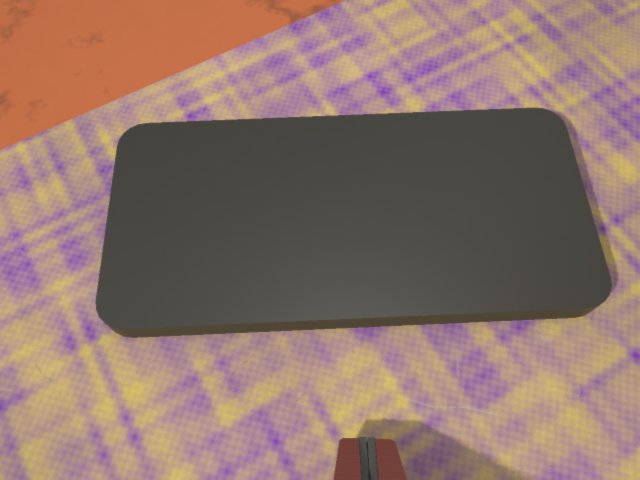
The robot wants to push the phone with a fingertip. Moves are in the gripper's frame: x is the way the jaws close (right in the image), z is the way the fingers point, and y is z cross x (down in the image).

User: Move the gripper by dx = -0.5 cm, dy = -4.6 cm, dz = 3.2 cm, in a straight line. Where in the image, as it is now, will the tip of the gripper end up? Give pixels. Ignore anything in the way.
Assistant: (347, 223)

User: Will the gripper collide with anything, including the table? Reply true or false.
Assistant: false

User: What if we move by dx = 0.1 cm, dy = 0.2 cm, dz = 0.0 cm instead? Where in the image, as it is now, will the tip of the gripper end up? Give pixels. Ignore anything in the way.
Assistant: (368, 455)

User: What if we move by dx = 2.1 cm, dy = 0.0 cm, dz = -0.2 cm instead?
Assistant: (454, 458)
